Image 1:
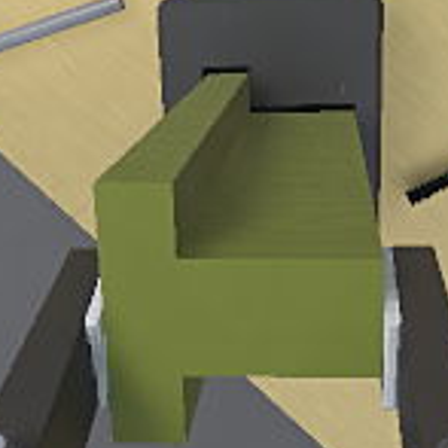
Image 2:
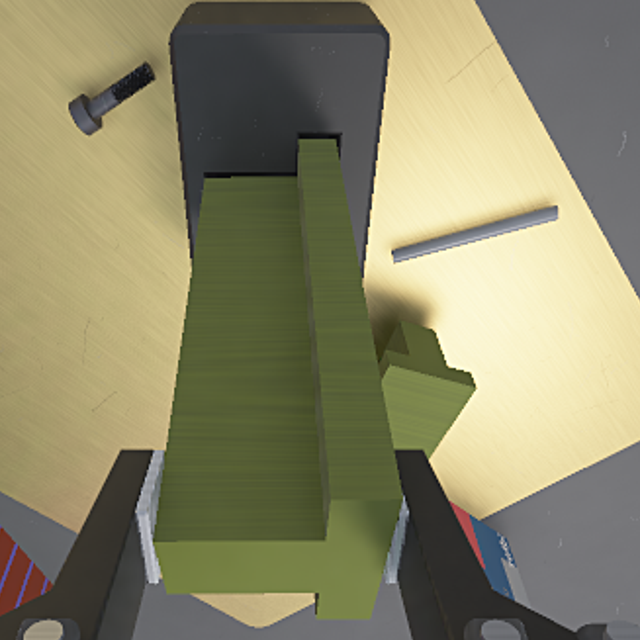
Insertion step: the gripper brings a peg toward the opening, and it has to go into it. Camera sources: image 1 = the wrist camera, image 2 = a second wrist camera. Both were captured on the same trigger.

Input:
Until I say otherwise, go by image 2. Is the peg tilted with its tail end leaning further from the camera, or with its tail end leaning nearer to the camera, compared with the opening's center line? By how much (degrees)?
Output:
Further, 4.7°

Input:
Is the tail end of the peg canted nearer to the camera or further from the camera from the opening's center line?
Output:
Further

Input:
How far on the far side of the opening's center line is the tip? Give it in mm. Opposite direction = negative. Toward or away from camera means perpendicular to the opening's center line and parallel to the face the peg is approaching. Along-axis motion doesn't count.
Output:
-0.6

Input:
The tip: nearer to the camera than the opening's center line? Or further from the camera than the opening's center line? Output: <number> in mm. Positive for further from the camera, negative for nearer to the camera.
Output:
-0.6
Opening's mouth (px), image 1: [279, 140]
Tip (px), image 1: [282, 144]
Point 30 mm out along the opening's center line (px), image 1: [275, 171]
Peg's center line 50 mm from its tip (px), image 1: [273, 184]
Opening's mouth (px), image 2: [271, 205]
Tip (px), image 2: [268, 205]
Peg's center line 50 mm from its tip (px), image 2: [269, 293]
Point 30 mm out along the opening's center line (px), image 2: [271, 245]
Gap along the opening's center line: 1.9 mm
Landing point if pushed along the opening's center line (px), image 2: [268, 203]
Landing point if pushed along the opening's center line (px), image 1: [282, 142]

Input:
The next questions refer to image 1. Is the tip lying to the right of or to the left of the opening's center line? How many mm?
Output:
Right, 0.9 mm
